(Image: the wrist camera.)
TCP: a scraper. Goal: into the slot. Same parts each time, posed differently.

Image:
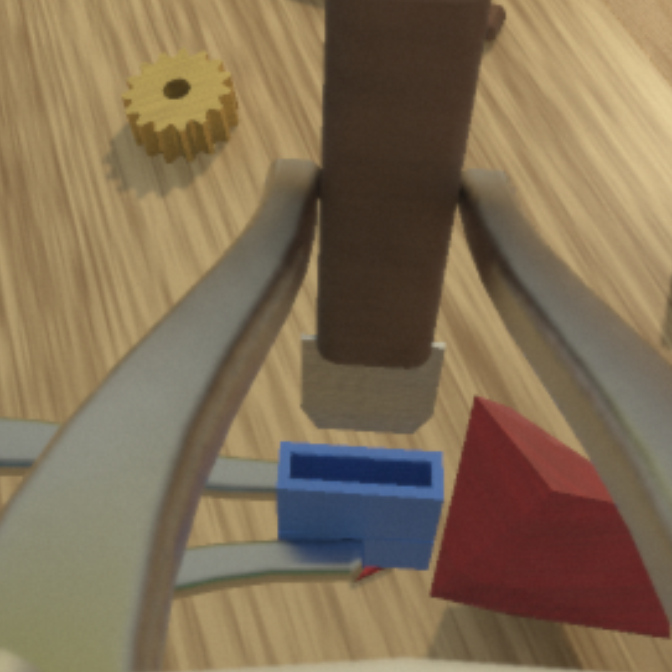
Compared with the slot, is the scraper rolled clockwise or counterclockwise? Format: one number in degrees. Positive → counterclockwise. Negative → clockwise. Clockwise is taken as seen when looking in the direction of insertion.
0
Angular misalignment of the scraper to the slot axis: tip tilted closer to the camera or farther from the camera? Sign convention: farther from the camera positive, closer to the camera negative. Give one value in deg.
0
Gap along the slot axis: 16.9 mm

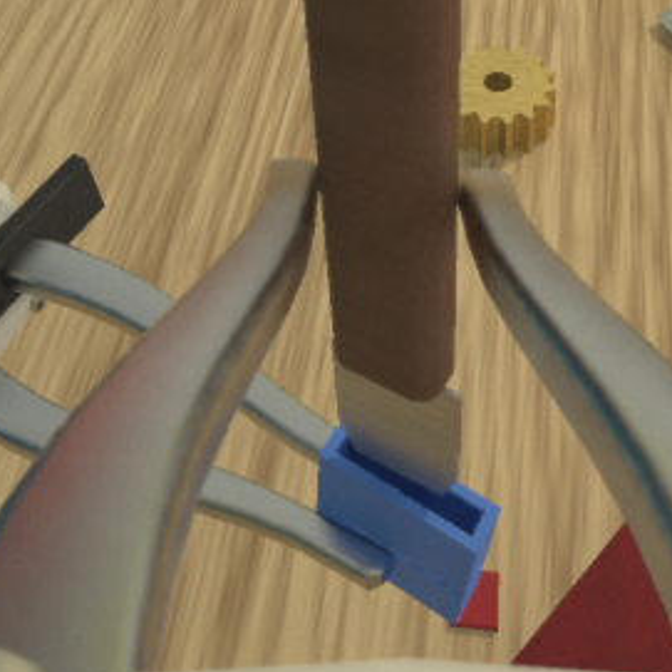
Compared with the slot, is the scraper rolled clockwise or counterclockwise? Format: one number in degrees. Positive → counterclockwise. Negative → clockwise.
1
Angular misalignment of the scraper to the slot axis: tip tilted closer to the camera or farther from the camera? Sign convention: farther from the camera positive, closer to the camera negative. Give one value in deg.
-5
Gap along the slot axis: 1.3 mm

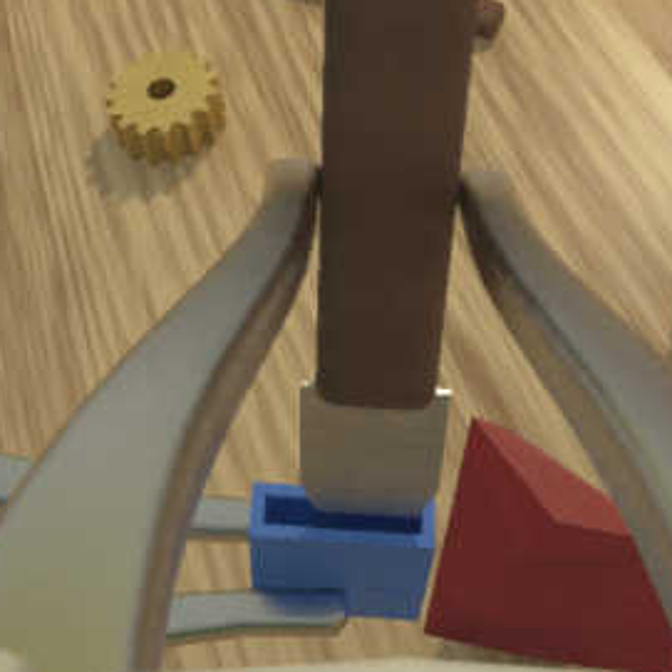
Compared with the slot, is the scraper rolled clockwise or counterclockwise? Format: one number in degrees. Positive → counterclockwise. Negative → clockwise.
0
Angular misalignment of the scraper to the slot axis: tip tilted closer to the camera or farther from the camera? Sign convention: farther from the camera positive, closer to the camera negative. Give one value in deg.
-13
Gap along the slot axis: 1.4 mm

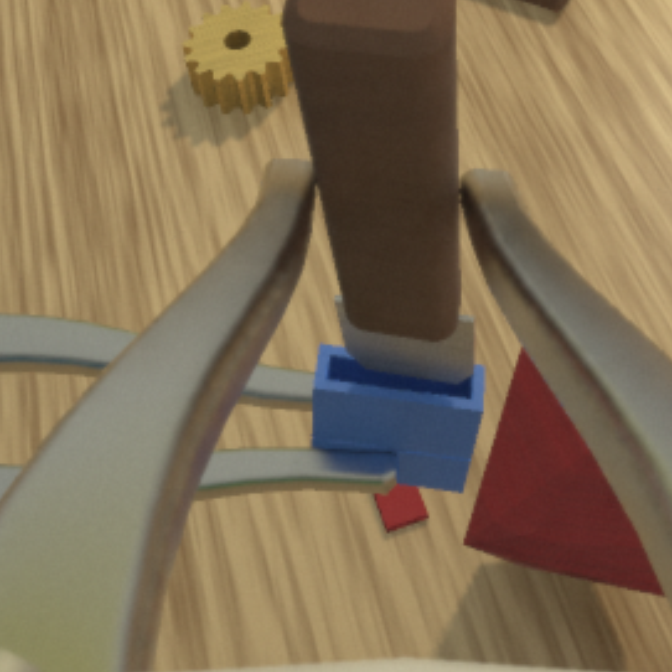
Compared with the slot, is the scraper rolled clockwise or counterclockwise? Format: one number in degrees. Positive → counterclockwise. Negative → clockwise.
-4
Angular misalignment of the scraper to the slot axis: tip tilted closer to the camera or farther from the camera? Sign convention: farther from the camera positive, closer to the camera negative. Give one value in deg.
10
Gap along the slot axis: 1.5 mm

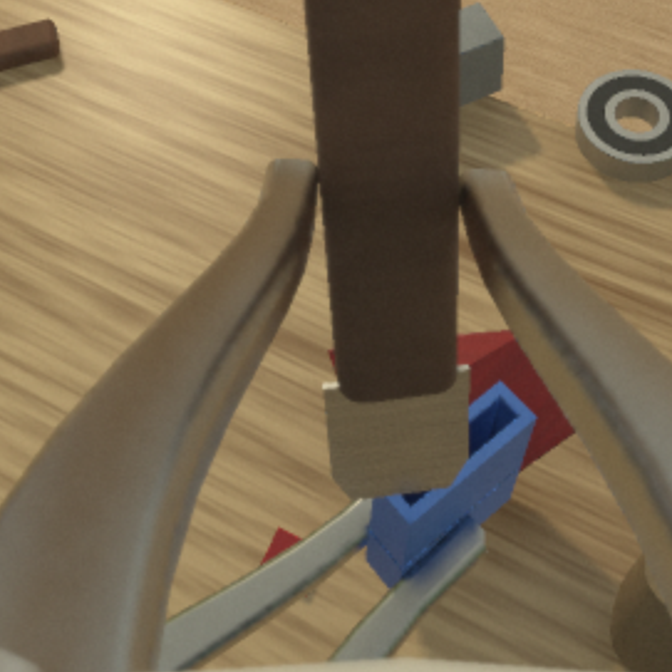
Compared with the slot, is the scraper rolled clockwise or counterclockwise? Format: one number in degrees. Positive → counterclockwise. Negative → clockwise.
-32
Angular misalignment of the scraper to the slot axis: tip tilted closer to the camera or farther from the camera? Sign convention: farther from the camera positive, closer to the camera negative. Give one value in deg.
-8
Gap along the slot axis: 3.4 mm

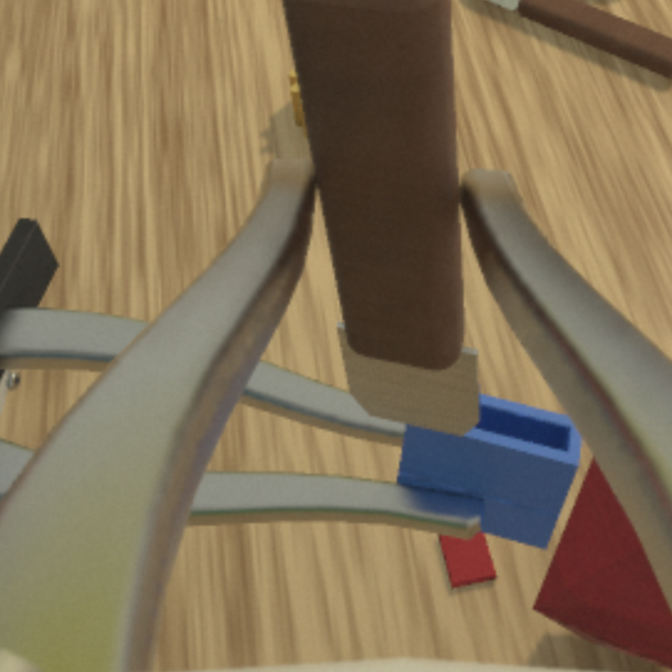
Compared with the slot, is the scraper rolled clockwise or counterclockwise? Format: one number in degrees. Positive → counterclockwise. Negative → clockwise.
-1
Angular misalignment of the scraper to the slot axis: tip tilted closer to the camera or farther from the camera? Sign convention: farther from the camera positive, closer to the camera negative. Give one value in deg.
5
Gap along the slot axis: 3.4 mm

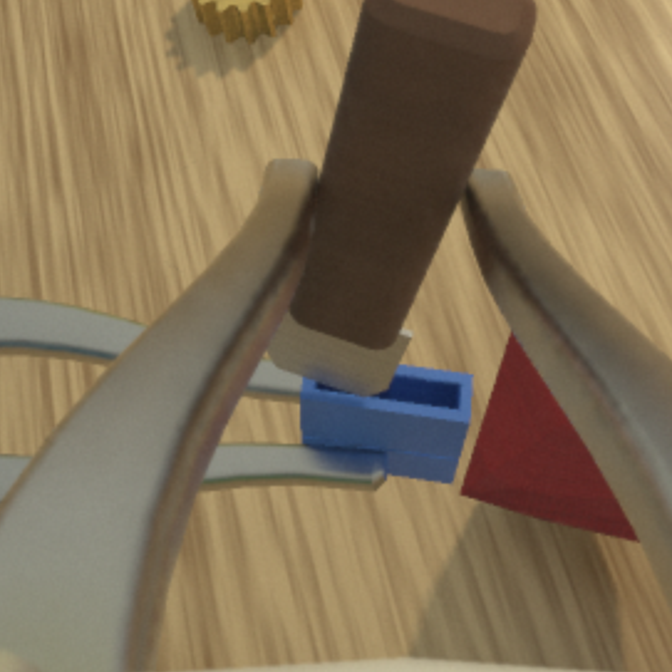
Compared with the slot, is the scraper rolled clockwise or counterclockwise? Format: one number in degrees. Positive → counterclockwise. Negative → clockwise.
-8
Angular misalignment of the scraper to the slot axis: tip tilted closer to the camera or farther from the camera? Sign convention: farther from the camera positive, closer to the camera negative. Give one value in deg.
0
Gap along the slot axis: 1.8 mm

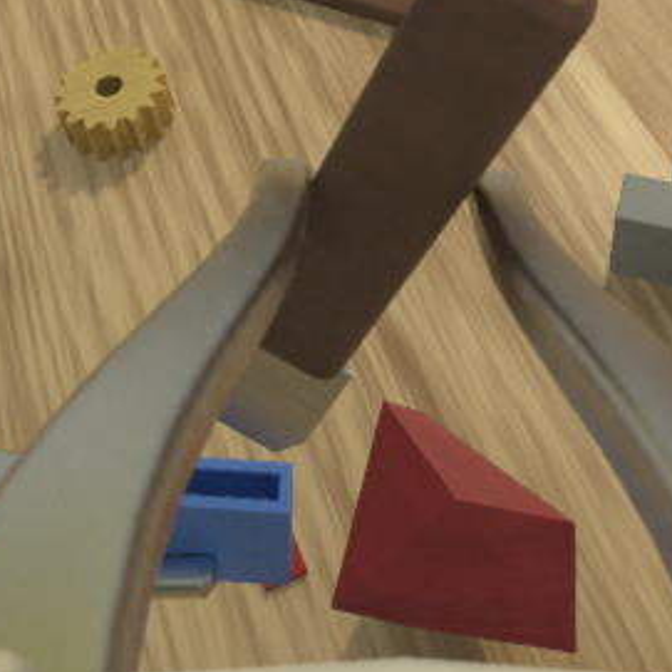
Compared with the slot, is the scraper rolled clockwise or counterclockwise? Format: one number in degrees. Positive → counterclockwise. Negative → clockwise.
-18
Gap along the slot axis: 11.4 mm
